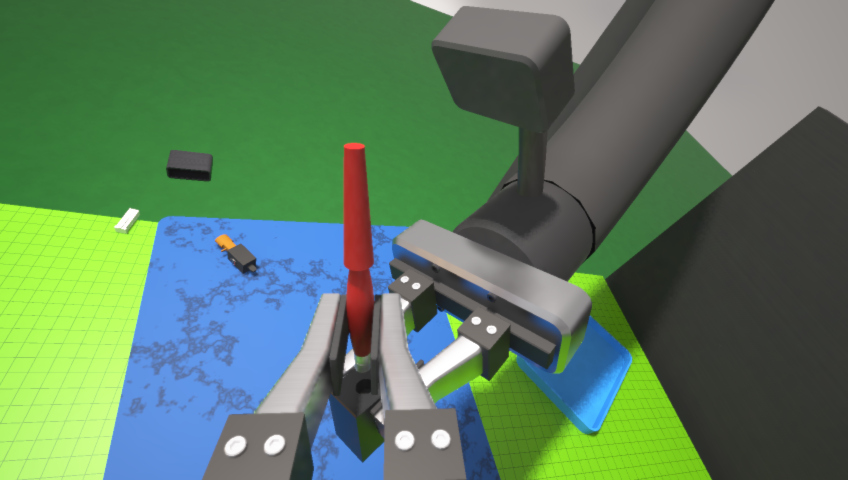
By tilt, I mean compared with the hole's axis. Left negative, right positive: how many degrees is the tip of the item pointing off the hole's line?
-3°
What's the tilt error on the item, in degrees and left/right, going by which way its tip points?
3° left
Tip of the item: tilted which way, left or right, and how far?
3° to the left
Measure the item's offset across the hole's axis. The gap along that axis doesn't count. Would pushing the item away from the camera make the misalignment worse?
Yes
